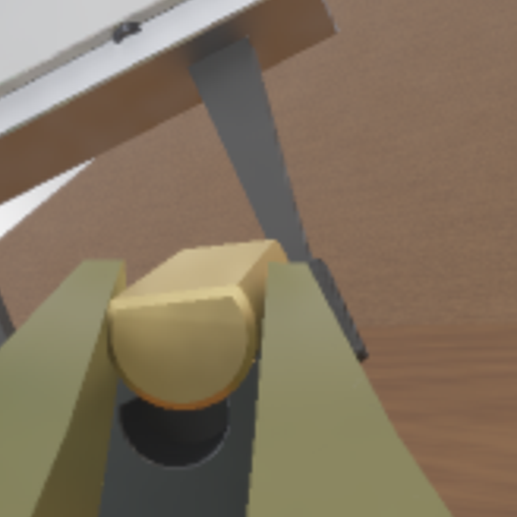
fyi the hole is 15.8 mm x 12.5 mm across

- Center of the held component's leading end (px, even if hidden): [234, 276]
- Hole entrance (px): [174, 415]
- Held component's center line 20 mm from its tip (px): [215, 296]
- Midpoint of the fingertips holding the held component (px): [197, 282]
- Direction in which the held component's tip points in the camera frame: [0.02, -0.24, 0.97]
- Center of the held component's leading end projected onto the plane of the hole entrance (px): [238, 270]
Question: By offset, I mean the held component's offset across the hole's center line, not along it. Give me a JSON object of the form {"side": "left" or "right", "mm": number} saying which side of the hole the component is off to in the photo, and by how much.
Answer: {"side": "right", "mm": 9.9}
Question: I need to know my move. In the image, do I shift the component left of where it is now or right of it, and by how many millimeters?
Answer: Left of it, 9.9 mm
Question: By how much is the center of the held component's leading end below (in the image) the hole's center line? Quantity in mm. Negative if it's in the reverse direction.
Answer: -21.2
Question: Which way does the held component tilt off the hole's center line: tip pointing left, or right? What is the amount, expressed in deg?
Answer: 1.1° right
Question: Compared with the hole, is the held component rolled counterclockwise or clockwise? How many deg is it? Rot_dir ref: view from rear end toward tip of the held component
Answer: 19.4° clockwise
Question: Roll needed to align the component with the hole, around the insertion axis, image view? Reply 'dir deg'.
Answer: ccw 19.4
